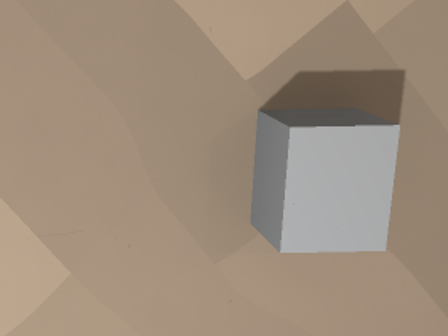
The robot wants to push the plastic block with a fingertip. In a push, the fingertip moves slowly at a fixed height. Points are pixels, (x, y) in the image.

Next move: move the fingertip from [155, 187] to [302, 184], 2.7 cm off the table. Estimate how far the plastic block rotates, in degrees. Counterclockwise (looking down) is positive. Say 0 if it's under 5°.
0
